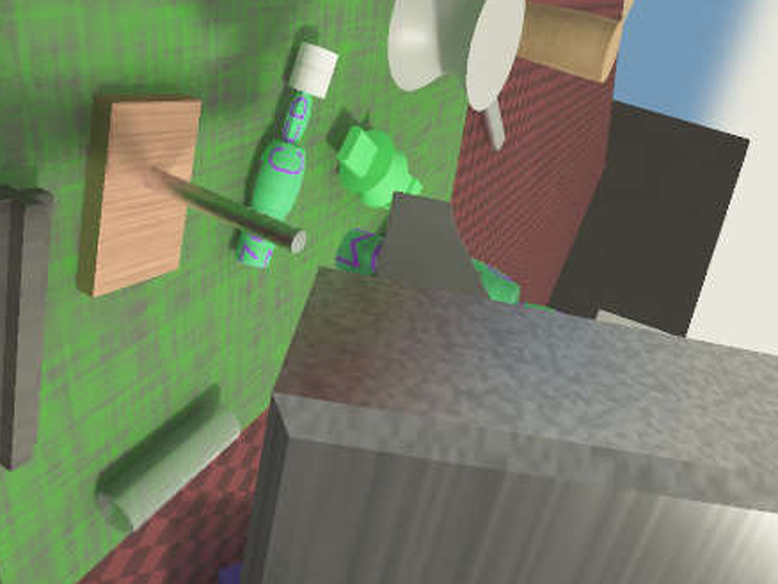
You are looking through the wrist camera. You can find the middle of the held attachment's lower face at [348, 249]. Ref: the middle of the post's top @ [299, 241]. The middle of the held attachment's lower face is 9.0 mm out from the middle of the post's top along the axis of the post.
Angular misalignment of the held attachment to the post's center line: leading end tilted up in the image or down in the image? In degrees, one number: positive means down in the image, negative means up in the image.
+3
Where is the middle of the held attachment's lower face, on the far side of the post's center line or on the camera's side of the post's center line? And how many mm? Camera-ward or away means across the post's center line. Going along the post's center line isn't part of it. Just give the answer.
far side, 6 mm
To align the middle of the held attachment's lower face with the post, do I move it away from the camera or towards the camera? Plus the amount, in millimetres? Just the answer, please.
towards, 6 mm
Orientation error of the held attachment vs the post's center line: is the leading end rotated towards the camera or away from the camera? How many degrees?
towards, 1°
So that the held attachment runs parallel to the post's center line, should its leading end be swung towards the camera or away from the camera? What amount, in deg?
away, 1°
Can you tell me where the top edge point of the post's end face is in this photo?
[304, 230]
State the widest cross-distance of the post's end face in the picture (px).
25 px
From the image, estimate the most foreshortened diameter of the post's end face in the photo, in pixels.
12 px
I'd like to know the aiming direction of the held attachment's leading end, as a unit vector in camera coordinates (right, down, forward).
[-0.92, -0.29, 0.28]
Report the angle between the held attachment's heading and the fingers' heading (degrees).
66°
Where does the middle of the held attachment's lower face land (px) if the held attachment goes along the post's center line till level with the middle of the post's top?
[316, 236]
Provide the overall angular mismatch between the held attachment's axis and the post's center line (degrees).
3°
